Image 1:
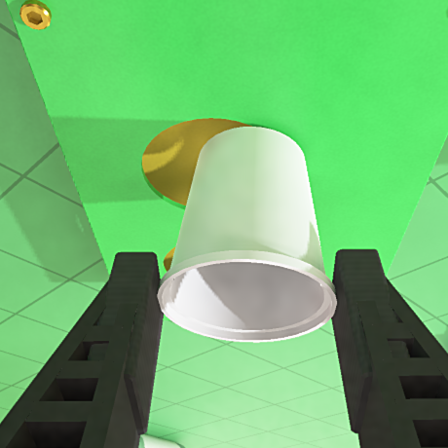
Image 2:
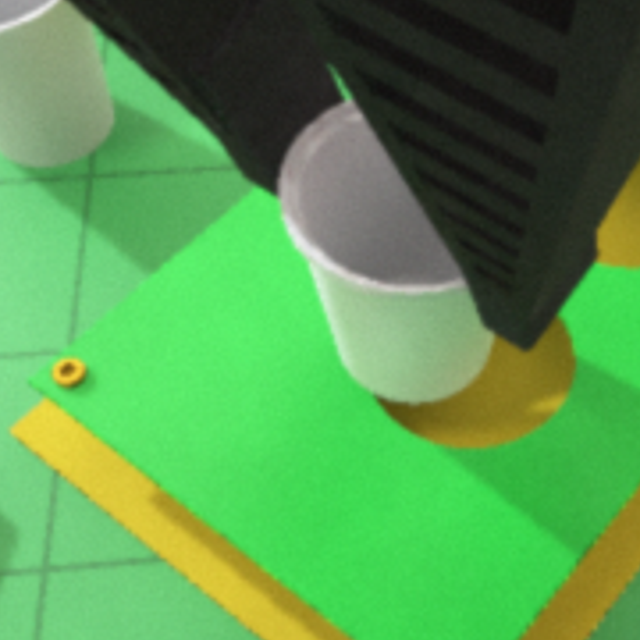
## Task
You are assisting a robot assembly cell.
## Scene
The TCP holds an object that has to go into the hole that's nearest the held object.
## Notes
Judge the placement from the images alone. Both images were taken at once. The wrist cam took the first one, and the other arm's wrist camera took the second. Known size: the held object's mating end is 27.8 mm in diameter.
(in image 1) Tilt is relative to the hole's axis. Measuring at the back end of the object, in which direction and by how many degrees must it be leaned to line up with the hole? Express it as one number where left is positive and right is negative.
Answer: -3°
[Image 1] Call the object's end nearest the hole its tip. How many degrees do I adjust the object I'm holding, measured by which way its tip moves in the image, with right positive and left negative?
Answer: -3°
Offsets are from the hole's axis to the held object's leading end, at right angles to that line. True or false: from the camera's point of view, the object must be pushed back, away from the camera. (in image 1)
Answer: True
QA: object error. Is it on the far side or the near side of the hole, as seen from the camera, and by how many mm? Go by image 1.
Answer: Near side, 4 mm
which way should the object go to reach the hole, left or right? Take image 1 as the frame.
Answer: left
